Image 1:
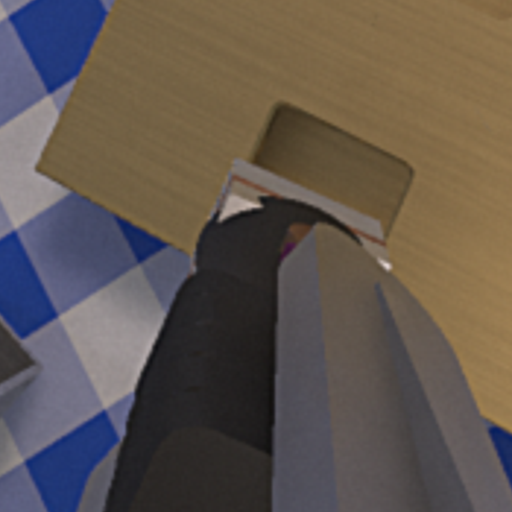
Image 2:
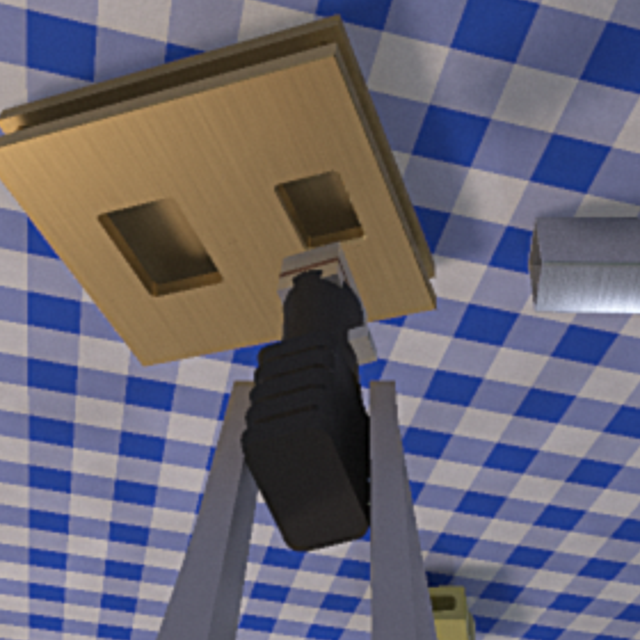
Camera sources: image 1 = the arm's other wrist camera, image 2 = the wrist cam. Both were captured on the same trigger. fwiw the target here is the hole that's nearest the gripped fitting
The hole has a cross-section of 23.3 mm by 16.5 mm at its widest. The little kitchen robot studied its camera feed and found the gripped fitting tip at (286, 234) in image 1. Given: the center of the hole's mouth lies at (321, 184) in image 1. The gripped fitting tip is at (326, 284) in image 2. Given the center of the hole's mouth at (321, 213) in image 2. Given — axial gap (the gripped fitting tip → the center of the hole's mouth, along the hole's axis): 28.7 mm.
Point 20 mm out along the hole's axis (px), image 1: (299, 196)
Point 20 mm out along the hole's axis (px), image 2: (315, 267)
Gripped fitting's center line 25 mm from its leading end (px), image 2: (320, 343)

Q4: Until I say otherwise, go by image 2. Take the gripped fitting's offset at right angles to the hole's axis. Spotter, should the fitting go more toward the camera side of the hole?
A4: No

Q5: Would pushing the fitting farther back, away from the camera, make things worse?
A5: No
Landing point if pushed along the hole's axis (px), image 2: (333, 205)

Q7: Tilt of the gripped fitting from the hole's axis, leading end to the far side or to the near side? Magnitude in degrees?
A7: 17 degrees to the far side

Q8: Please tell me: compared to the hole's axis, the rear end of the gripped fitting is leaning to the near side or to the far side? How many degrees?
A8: 17 degrees to the near side
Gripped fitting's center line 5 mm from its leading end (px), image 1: (286, 248)
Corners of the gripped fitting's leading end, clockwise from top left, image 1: (238, 159), (374, 219), (334, 310), (198, 250)
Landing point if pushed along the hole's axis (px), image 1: (320, 212)
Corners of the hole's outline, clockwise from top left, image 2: (275, 186), (336, 171), (365, 238), (307, 250)

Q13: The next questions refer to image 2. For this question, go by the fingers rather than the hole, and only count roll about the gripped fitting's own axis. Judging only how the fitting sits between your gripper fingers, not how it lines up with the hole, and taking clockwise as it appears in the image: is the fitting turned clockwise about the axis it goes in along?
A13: No

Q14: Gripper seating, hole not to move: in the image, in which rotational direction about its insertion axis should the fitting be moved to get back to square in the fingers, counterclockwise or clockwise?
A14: Clockwise
